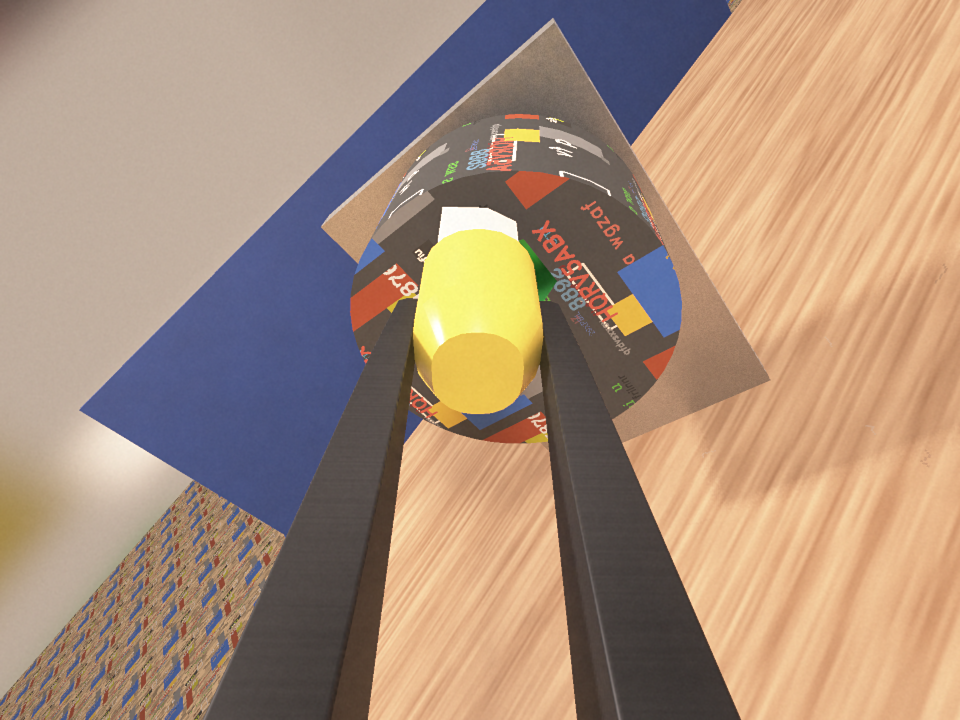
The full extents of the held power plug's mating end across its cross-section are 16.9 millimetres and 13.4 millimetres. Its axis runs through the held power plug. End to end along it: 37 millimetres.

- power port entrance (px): (514, 278)
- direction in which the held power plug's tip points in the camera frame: [0.00, -0.64, 0.77]
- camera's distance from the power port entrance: 11.4 cm
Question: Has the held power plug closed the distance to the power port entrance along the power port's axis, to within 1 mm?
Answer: no
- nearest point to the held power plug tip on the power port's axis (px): (513, 298)
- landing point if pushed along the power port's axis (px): (482, 231)
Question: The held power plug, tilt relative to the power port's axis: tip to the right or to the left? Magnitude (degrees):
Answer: 4 deg left
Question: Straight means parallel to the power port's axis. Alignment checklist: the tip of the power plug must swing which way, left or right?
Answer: right
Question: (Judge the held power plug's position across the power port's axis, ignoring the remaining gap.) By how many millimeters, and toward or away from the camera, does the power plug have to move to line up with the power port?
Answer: 10.0 mm away from the camera.
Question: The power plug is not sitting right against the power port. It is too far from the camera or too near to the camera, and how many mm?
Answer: Too near to the camera, by 10.0 mm.
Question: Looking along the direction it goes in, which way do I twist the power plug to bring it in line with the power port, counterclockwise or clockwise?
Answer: Twist it 40° counterclockwise.
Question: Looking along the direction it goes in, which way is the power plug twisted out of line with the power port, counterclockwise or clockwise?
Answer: It's twisted 40° clockwise out of line.
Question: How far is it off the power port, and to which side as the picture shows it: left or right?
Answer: 7.7 mm to the left
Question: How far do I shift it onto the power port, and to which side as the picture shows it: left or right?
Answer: 7.7 mm to the right
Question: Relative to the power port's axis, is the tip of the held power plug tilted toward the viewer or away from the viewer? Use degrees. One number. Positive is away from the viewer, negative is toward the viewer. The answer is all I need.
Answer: 0
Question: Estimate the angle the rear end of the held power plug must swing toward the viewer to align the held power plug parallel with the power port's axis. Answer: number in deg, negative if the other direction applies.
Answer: 0
